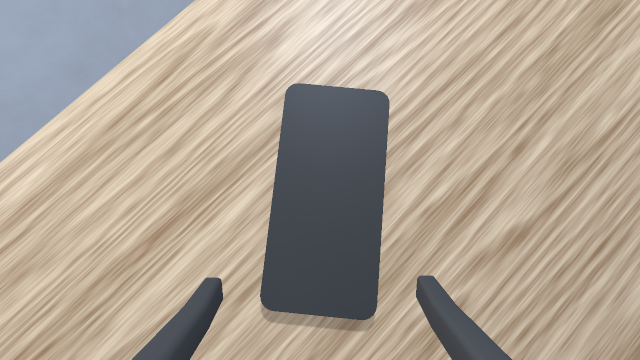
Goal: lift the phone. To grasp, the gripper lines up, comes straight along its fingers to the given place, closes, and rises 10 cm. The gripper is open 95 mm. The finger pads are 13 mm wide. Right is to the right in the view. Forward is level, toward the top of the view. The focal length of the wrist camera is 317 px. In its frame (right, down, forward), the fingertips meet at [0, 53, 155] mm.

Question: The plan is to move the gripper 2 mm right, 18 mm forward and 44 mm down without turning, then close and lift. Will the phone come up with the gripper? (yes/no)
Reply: yes
